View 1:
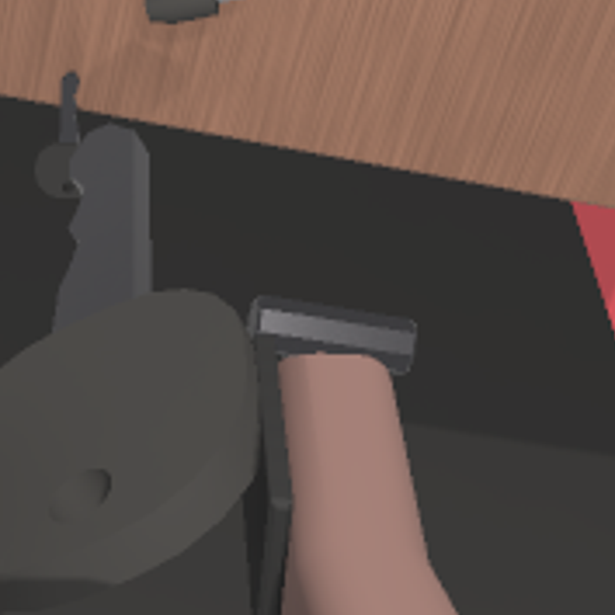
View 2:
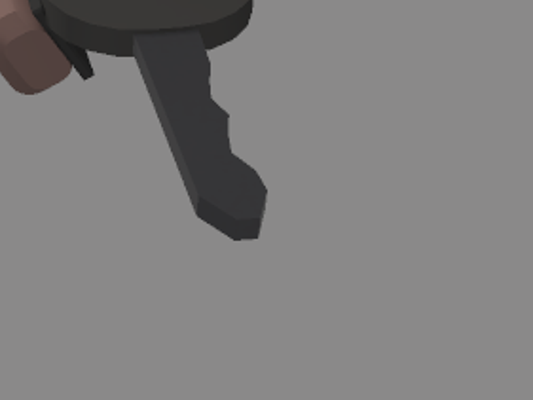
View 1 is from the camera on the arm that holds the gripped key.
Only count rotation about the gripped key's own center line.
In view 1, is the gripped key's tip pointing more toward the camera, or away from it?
away
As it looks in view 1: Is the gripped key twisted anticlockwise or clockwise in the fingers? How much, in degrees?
anticlockwise, 31°
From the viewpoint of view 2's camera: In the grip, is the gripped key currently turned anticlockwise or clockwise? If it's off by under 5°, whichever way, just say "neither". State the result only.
clockwise
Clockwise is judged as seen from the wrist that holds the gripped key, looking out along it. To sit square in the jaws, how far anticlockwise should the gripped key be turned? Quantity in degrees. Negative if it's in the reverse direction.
-31
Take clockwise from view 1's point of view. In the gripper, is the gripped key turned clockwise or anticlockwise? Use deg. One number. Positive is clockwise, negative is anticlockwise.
-31
